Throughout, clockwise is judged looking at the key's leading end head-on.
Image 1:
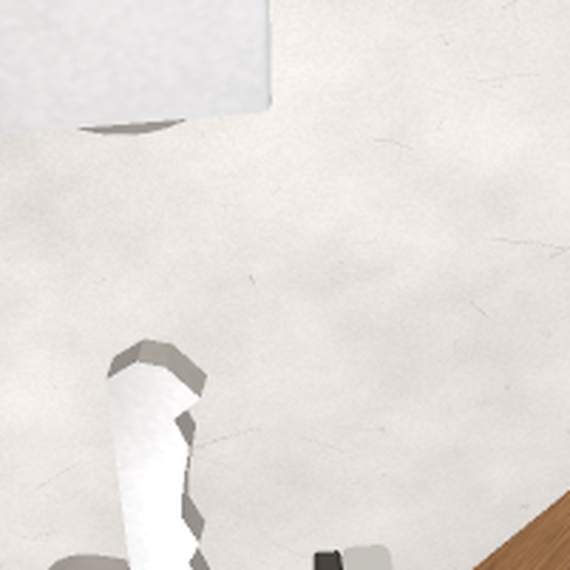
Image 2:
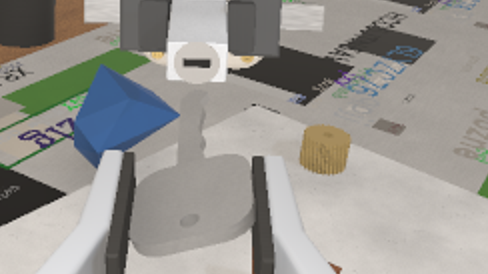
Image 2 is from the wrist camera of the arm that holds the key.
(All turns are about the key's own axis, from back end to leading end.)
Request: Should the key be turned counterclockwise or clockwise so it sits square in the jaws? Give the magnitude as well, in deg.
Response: Counterclockwise, 19°

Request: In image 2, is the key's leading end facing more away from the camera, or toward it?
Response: Away

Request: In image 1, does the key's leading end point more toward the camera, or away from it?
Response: Toward
